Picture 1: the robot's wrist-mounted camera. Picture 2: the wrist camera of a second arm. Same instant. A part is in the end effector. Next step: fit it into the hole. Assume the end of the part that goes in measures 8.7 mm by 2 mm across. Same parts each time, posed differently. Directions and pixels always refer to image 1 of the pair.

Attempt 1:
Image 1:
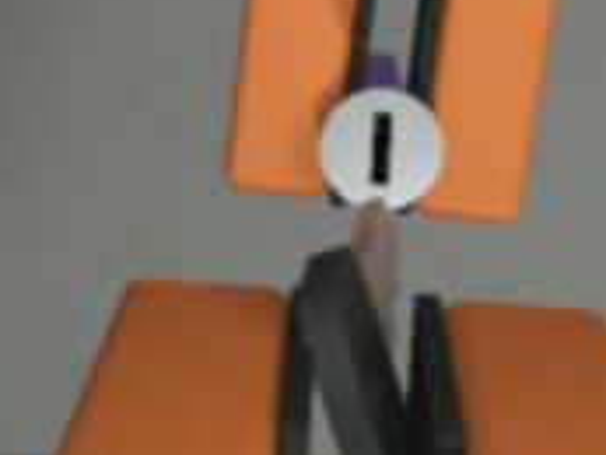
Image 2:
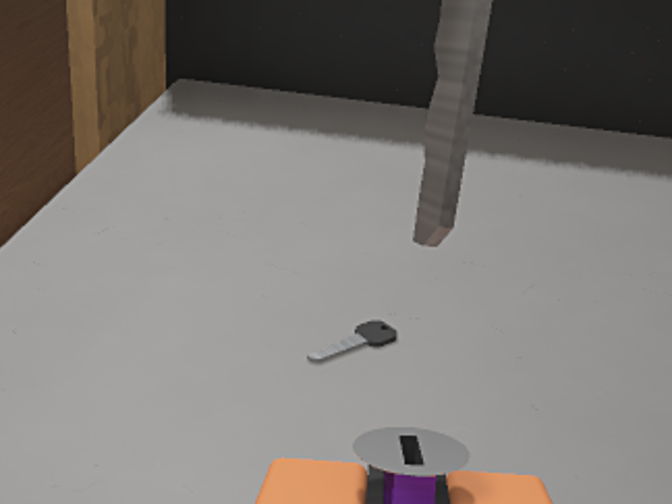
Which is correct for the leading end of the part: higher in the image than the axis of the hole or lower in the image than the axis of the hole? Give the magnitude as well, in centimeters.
0.28 cm lower
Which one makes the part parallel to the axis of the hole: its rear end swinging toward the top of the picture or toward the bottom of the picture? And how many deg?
0 degrees
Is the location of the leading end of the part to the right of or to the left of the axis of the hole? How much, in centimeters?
0.01 cm left
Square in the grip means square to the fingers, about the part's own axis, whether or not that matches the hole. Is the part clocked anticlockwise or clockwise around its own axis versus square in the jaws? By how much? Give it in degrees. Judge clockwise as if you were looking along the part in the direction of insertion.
22 degrees anticlockwise
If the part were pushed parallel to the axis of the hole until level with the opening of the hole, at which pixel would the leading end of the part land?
(380,171)

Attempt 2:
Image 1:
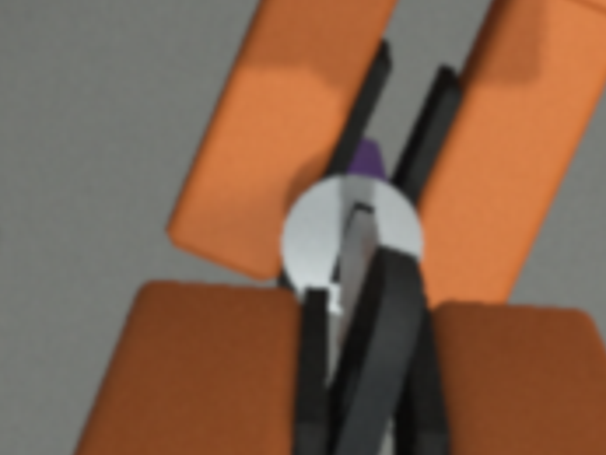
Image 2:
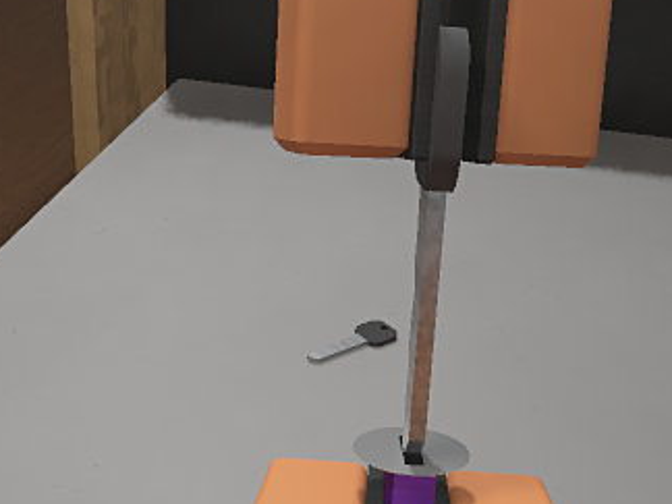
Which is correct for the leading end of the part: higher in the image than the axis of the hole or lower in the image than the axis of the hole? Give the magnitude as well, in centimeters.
0.00 cm
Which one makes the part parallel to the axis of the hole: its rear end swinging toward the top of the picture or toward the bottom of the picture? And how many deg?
0 degrees
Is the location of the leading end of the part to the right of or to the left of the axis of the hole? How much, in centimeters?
0.00 cm
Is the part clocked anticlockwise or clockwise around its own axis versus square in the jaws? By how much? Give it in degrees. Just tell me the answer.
14 degrees clockwise
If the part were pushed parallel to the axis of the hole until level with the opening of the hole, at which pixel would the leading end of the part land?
(352,245)

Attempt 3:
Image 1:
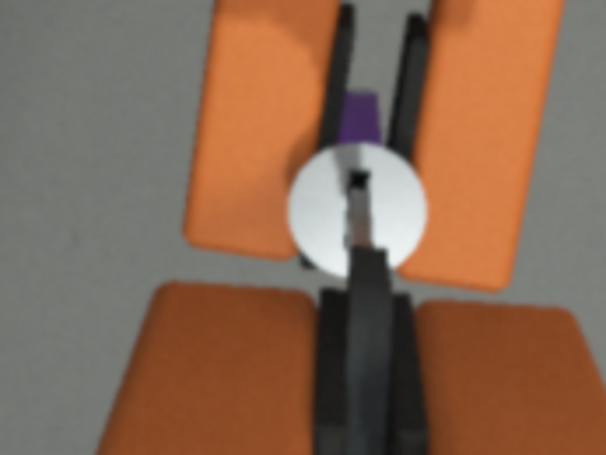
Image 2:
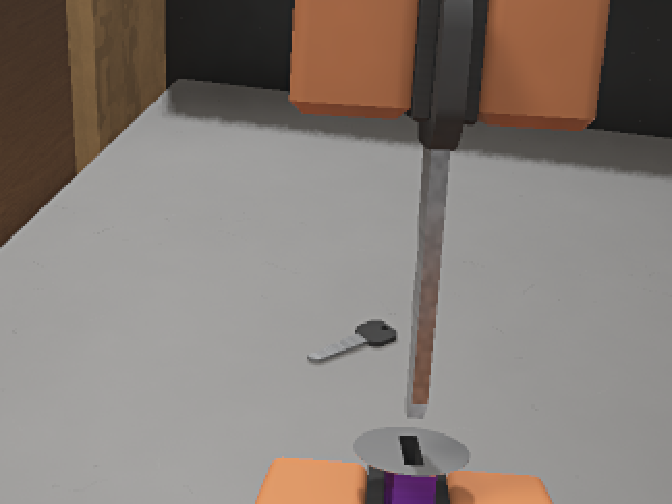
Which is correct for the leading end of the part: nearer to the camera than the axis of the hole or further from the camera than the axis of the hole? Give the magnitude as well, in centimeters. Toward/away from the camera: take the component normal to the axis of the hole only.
0.00 cm
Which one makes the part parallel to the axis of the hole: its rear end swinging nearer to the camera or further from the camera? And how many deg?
0 degrees
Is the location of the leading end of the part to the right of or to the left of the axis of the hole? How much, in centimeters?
0.00 cm
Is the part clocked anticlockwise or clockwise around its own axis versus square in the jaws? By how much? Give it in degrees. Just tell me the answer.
0 degrees
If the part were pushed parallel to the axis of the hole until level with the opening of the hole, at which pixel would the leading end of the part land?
(357,210)

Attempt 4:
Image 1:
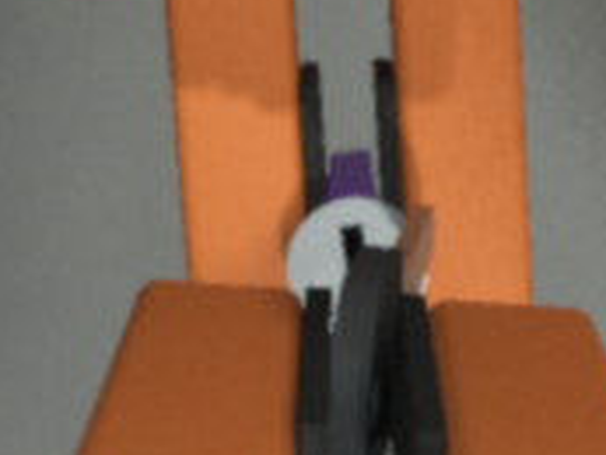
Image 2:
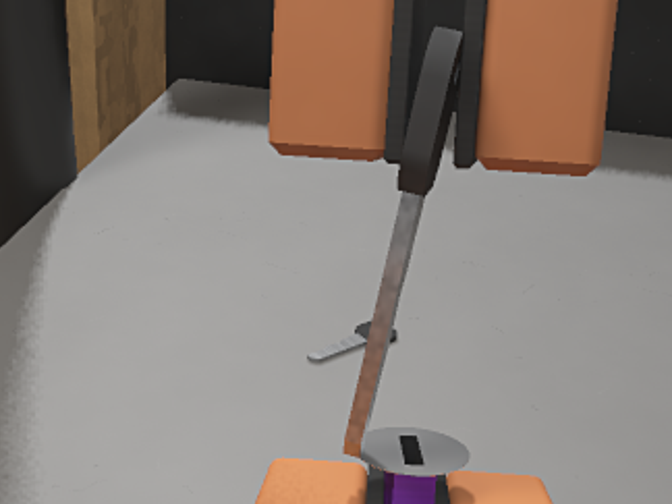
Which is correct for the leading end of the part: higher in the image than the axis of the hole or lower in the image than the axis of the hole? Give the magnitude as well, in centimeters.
0.32 cm higher
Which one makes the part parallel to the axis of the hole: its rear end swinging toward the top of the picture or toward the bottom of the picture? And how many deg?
1 degree up
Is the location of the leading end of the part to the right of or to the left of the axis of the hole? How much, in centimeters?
0.70 cm right
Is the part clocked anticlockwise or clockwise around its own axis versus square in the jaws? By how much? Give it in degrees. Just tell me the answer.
0 degrees
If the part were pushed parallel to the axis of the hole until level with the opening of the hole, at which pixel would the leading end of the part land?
(424,238)
